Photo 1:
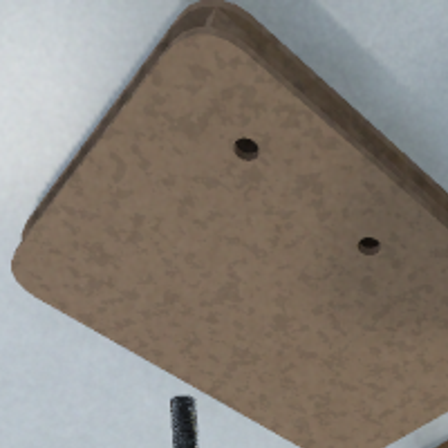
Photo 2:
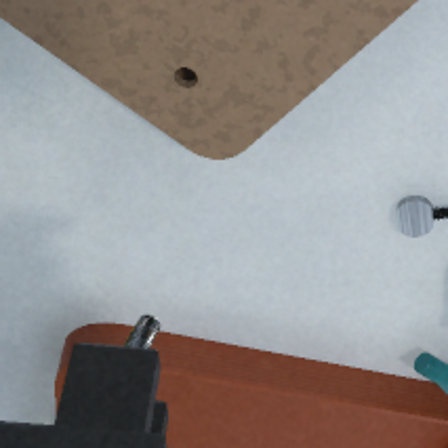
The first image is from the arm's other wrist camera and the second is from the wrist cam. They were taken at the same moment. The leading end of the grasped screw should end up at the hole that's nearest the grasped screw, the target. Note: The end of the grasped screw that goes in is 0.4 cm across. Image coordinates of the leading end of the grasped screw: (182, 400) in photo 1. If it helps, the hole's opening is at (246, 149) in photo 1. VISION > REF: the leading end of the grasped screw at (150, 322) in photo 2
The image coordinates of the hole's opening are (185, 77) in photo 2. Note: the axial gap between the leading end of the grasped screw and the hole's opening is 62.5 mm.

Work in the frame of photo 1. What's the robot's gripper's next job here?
Tilt the grasped screw's back end 14° left and 10° towards the camera, pivoting on its tip. Move the grasped screw 1.8 mm right and 1.1 mm away from the camera. Then slide it straight in.
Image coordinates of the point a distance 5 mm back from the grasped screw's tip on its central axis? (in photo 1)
(184, 429)
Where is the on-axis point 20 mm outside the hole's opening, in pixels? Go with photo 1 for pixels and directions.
(231, 220)
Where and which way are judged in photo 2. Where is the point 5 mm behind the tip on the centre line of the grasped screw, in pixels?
(139, 341)
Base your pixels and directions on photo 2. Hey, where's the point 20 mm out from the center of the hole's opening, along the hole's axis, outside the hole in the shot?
(173, 144)
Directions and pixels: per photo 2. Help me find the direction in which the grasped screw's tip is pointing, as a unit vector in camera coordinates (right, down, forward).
[0.23, -0.70, 0.68]
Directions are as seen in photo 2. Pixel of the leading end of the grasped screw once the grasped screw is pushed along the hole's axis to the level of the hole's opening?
(193, 84)
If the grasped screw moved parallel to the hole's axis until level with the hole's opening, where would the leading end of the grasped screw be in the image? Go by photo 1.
(238, 141)
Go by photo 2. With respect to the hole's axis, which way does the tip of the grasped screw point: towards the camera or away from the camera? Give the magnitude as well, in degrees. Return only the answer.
away, 11°
